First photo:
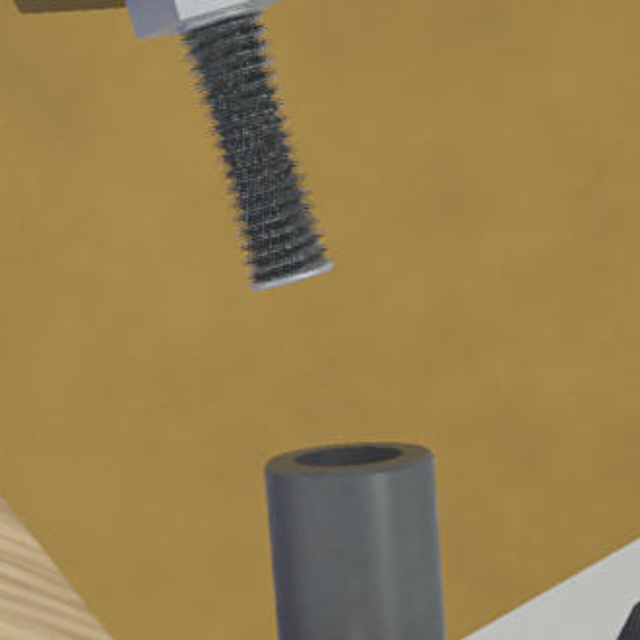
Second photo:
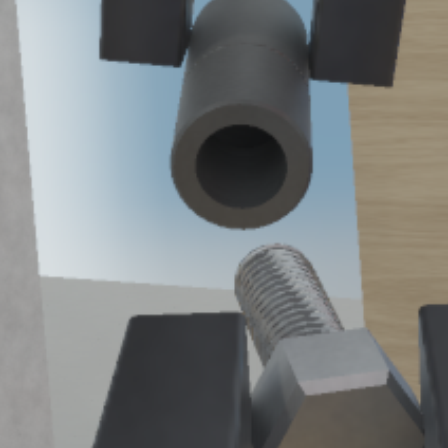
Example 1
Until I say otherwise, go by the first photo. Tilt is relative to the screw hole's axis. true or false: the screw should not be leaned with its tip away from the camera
true
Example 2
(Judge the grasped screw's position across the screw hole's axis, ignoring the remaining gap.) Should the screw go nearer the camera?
Yes
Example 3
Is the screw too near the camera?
No
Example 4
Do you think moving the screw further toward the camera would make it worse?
No
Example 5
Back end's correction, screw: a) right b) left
a
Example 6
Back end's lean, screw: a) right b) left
b
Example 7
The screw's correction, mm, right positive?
3.7 mm
